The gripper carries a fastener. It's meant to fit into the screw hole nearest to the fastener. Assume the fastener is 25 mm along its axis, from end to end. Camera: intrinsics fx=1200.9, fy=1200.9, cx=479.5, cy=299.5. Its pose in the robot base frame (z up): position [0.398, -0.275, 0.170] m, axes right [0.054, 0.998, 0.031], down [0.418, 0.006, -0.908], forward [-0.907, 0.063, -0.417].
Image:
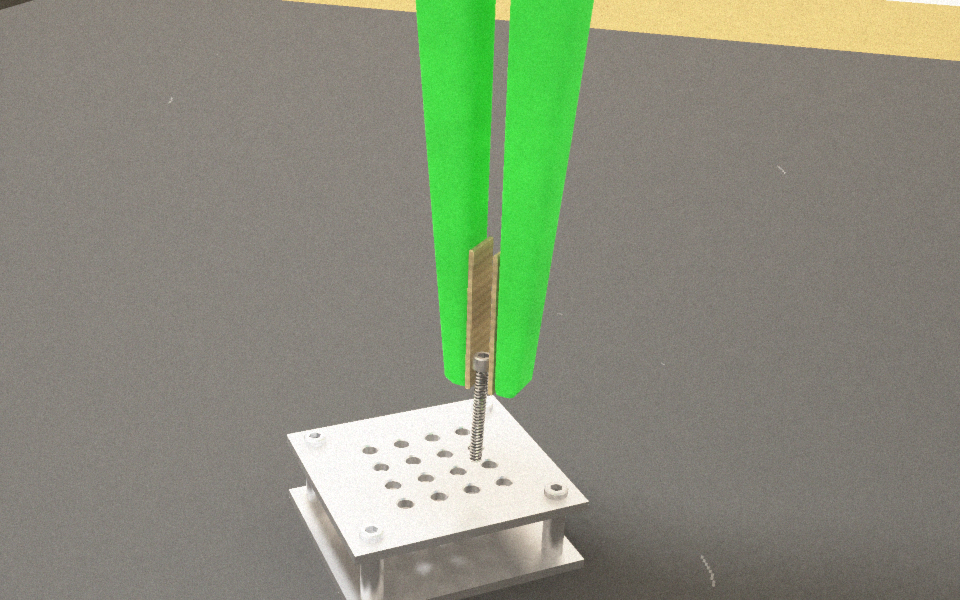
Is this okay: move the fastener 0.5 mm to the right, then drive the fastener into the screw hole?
No. That move goes the wrong way. Tilt the fastener's upper end 2° to the left and 4° toward the viewer, pivoting on its tip. Move the fastener 0.5 mm to the left. Then push it straight in.

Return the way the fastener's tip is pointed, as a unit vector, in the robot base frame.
[0.06, -0.05, -1.00]

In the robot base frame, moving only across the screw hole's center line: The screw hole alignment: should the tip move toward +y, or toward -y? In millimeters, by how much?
-y, 0.5 mm

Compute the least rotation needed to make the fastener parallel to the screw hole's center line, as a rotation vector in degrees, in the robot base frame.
[3, 3, 0]

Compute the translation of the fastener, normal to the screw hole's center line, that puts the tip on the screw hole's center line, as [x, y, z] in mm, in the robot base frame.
[-0.3, -0.5, 0.0]

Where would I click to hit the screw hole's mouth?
(471, 488)

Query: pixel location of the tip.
(475, 459)

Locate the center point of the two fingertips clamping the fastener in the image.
(488, 383)

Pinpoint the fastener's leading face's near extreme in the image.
(475, 462)

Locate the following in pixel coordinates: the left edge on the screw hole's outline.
(463, 488)

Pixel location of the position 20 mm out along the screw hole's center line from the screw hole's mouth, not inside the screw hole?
(474, 411)

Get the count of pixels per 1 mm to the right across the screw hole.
4.4

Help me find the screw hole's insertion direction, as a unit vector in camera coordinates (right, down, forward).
[-0.03, 0.91, 0.42]

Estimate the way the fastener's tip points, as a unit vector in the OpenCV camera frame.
[-0.07, 0.93, 0.36]

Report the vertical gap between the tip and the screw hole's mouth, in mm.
7.9 mm

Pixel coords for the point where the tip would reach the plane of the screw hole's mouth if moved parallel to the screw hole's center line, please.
(474, 489)

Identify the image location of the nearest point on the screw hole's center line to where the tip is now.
(472, 458)

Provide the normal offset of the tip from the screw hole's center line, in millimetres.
0.6 mm
